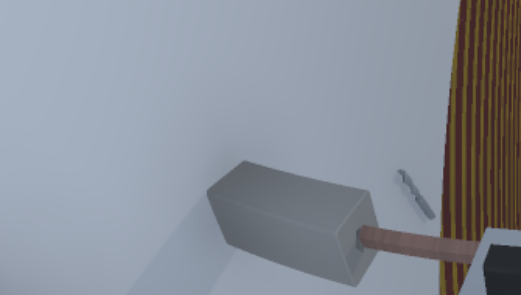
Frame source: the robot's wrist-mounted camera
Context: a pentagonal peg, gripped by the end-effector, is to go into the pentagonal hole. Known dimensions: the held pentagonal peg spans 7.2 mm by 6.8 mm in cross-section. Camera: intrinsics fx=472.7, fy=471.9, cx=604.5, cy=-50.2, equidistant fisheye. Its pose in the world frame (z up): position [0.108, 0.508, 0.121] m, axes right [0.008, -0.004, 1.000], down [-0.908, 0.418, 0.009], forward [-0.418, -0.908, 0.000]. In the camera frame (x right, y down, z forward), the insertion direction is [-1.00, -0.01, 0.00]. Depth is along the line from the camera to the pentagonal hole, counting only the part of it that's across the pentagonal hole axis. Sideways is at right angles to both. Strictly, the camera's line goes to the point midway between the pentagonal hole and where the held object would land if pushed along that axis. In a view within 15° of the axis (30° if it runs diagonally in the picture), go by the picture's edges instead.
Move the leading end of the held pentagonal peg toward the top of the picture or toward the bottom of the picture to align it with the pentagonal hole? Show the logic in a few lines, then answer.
Leading end at [364, 235], pentagonal hole at [362, 238]
Gap along the axis ≈ 0.2 mm
Pushed straight in, it lands at [364, 235]
Its miss has a component of 4.0 px toward the top of the picture
Scale that way ≈ 3.16 px/mm
Offset = 4.0 / 3.16 = 1.3 mm
=> Down

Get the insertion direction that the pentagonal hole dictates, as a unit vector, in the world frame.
[0.00, 0.00, -1.00]

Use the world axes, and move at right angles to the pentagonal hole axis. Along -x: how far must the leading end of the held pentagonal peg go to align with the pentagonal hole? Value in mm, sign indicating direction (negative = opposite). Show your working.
Move toward the bottom of the picture ≈ 1.3 mm, along [-0.46, 0.89, 0.00]
Move to the far side ≈ -1.1 mm, along [-0.89, -0.46, 0.00]
x: 1.3 × -0.46 + -1.1 × -0.89 = 0.4 mm
=> -0.4

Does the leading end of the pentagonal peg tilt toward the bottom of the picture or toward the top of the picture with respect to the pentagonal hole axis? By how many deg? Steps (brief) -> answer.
Leading end at [364, 235]
30 mm back along its center line: [459, 250]
If it were straight, that would be at [459, 252]
The difference has a component of 1.8 px toward the top of the picture
At about 3.33 px/mm, that's 1.8 / 3.33 = 0.5 mm
Its tail end leans asin(0.5 / 30) = 1° that way, so its leading end points toward the bottom of the picture
=> Down, 1°

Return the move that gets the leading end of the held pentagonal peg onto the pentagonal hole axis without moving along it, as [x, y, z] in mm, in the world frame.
[0.4, 1.6, 0.0]

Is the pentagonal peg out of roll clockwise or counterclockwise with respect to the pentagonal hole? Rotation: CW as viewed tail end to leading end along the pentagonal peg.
Clockwise

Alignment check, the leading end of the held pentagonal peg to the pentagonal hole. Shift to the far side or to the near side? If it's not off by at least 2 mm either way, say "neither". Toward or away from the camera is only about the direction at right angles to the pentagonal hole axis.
neither
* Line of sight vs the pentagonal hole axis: 63°
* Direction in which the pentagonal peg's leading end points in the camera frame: [-1.00, 0.01, -0.01]
